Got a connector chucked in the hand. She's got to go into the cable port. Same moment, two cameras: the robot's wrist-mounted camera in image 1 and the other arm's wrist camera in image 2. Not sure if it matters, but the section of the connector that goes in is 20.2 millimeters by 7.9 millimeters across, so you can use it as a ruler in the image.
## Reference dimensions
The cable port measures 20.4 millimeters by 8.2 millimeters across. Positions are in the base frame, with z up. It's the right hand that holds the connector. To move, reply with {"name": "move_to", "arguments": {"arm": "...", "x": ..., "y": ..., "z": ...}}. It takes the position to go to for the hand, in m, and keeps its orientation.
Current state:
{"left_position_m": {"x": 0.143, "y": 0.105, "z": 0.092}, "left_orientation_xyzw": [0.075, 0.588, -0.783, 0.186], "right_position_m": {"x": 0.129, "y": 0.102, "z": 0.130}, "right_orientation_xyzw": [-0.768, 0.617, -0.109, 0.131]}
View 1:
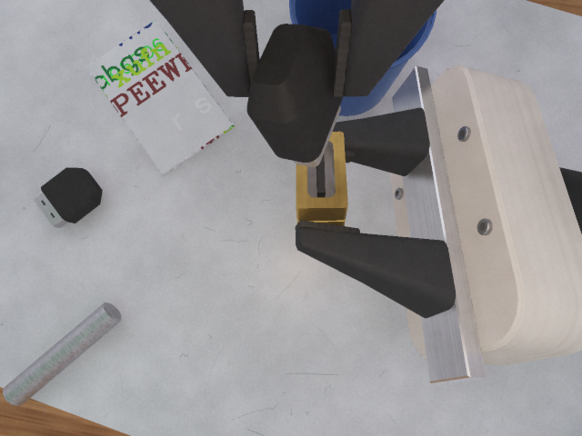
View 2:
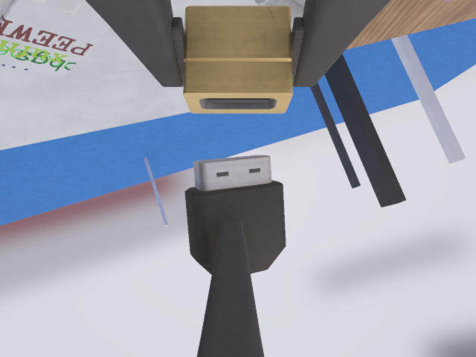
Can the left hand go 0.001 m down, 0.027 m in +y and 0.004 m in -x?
{"name": "move_to", "arguments": {"arm": "left", "x": 0.139, "y": 0.132, "z": 0.091}}
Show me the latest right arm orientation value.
[-0.768, 0.617, -0.109, 0.131]
